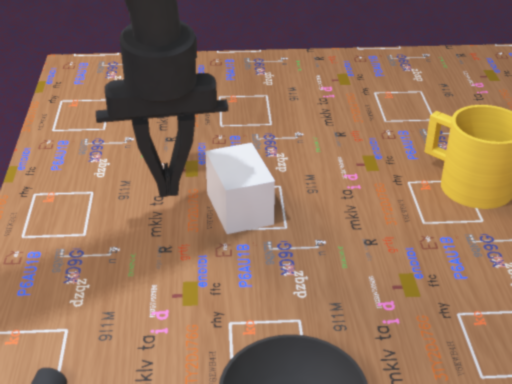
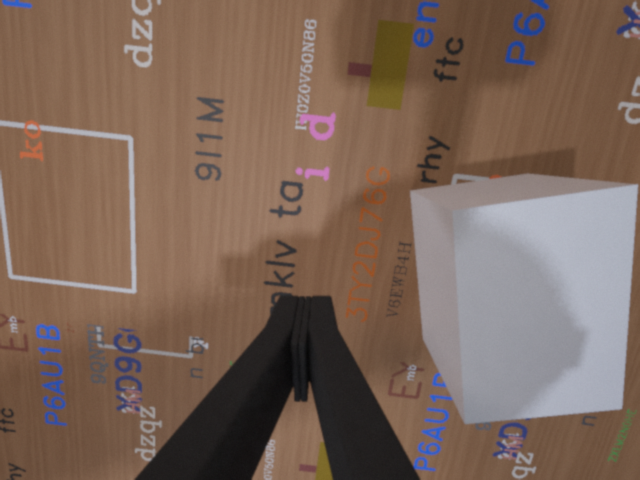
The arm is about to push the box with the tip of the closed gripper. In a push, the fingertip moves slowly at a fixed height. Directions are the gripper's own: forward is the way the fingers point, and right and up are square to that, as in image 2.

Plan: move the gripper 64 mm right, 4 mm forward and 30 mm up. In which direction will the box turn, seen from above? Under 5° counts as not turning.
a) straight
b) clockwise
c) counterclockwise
b

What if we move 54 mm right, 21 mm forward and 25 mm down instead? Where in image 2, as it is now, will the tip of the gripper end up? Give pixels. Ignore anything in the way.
[433, 343]

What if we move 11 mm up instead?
[305, 295]
